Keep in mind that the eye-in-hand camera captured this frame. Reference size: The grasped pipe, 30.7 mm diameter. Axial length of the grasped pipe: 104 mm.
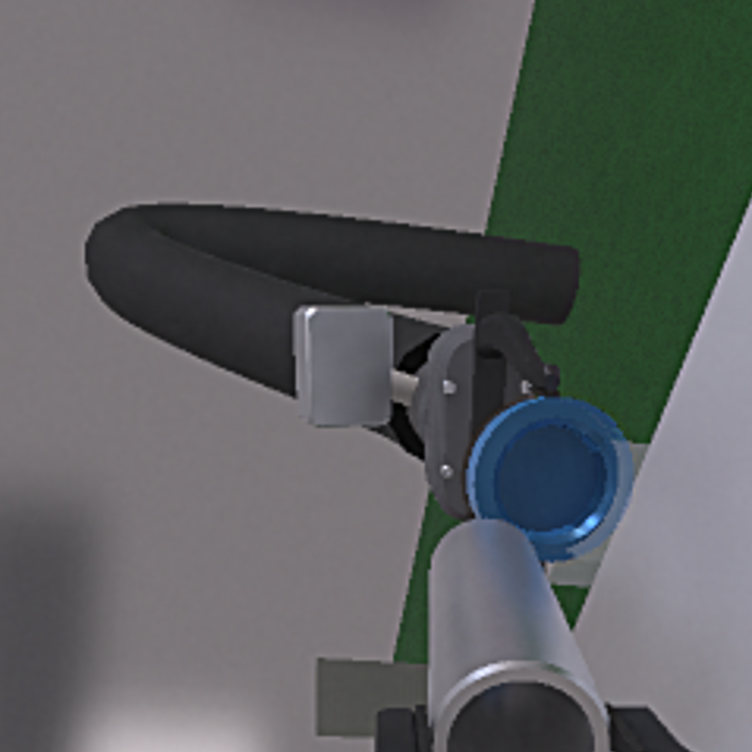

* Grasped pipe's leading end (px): (483, 571)
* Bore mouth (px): (554, 482)
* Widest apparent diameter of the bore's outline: 114 px
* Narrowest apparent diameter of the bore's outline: 106 px
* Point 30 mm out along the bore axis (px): (586, 492)
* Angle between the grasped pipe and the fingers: 6°
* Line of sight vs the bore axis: 16°
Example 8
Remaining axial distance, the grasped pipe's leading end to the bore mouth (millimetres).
Can't tell exactly at this size: about 0 to 21 mm. A closer look would help.
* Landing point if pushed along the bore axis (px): (482, 569)
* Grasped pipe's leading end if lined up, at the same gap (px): (557, 483)
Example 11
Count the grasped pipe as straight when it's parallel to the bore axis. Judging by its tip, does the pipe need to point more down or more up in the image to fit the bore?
down
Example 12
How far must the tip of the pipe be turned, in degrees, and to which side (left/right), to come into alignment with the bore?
7 degrees, left
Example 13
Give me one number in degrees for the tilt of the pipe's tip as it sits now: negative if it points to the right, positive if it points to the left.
-7°
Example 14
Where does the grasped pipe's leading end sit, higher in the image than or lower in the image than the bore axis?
Lower
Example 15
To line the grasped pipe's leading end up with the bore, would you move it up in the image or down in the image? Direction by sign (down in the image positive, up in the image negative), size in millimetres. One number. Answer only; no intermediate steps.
-25
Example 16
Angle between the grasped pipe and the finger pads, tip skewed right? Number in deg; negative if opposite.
3
